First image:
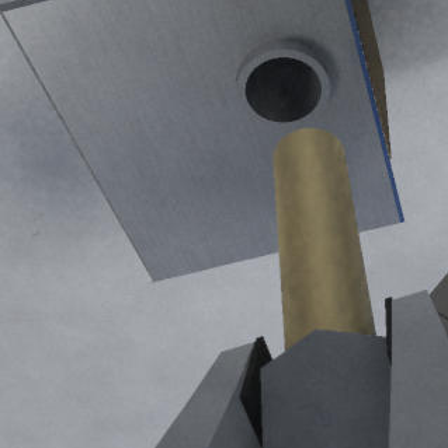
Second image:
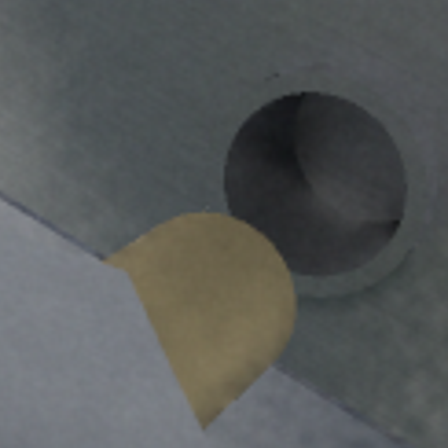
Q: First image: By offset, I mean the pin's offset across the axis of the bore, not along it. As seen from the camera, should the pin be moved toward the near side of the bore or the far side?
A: far

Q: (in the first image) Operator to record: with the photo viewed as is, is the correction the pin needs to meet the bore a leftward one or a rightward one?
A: Leftward

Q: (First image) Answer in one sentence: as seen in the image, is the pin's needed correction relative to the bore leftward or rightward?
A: Its needed correction is leftward.
